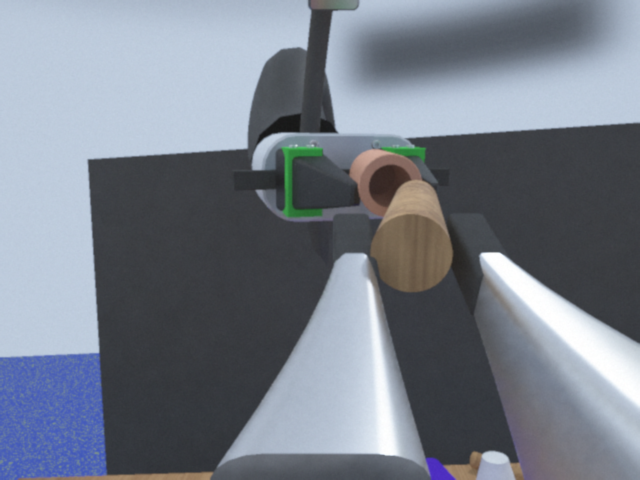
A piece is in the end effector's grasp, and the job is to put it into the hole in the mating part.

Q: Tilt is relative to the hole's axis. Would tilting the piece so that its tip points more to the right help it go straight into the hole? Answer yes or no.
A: no

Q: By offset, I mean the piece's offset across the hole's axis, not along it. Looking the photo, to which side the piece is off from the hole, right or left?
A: Right

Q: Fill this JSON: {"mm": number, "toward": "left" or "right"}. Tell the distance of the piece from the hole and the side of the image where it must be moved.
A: {"mm": 9.3, "toward": "left"}

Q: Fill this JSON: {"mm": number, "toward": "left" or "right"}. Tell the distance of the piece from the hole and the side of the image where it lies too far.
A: {"mm": 9.3, "toward": "right"}

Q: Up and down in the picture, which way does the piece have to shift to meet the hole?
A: Up

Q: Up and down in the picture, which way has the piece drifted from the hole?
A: Down

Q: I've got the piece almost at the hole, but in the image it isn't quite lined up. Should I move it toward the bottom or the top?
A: top
